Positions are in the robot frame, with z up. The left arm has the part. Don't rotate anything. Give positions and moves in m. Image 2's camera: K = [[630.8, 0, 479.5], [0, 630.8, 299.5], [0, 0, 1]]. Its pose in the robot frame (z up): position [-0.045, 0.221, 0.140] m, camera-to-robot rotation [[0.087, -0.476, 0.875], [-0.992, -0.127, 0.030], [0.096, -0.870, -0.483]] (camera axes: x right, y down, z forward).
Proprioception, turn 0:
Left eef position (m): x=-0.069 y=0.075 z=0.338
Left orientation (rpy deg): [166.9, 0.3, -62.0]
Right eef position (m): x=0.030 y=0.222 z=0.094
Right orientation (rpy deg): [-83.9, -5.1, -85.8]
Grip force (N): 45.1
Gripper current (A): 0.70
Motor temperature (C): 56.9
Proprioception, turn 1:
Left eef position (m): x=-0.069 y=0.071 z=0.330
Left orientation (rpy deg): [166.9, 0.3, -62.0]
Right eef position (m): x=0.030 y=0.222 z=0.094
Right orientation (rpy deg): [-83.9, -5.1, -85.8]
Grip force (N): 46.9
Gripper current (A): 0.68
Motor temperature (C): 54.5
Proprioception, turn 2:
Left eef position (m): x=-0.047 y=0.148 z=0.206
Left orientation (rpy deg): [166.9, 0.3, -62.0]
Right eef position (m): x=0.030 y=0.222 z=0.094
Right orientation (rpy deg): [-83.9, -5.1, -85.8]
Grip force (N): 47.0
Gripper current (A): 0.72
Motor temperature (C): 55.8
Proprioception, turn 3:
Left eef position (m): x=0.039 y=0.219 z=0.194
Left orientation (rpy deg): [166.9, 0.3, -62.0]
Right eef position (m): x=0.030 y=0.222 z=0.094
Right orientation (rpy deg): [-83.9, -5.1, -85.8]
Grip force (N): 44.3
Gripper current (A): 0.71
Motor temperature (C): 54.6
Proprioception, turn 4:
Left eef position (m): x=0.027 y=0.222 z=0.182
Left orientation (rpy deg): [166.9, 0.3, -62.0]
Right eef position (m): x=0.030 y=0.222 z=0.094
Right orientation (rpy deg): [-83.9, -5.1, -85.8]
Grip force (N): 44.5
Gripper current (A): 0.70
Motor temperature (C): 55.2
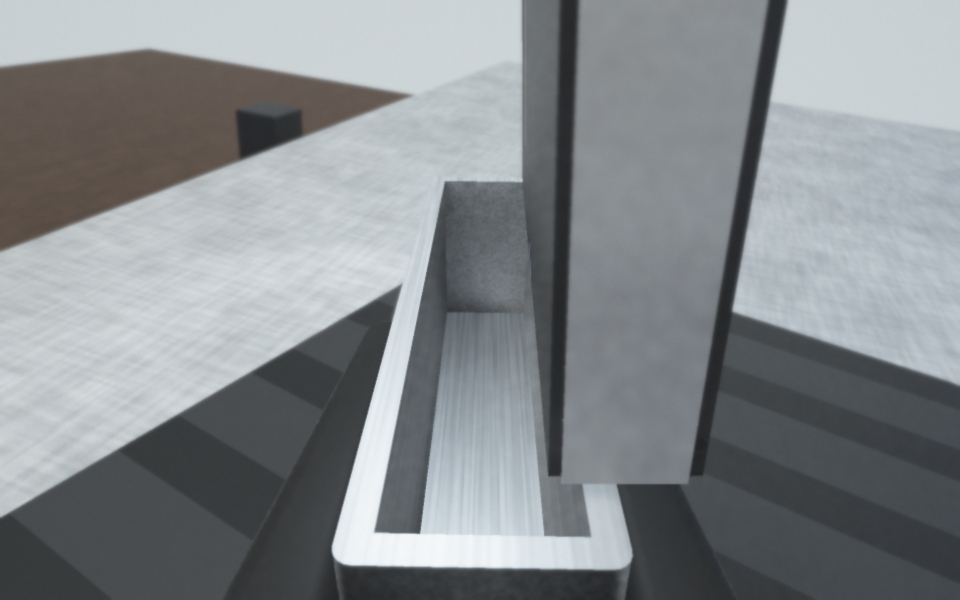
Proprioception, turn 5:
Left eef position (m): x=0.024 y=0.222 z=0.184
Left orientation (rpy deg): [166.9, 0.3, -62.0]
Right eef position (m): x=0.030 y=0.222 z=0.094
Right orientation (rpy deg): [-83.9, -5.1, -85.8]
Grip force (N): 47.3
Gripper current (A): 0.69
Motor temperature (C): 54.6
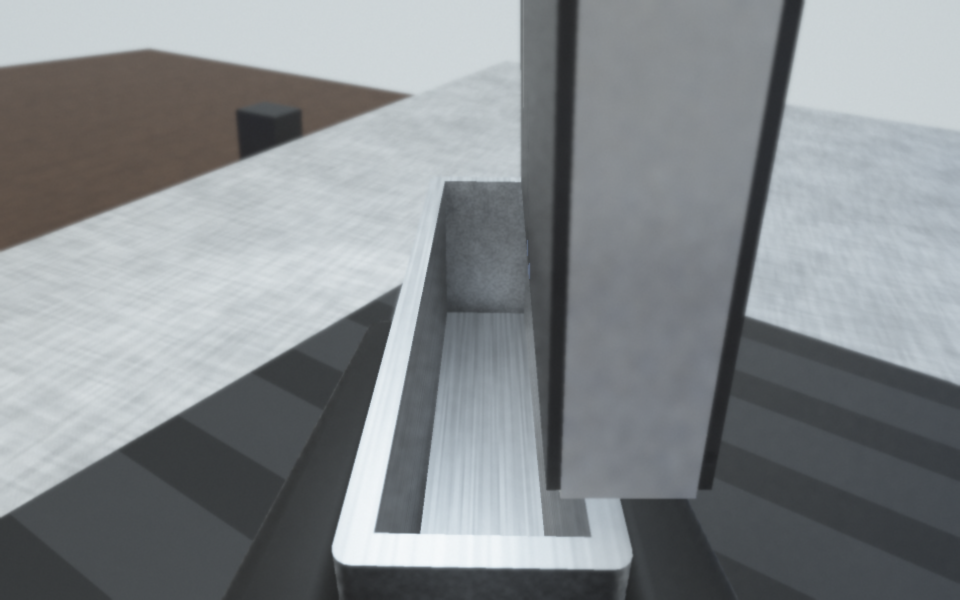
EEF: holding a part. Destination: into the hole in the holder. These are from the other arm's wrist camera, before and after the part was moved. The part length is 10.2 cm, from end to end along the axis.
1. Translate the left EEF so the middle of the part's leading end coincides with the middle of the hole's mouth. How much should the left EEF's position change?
x=0.000 y=0.011 z=-0.003
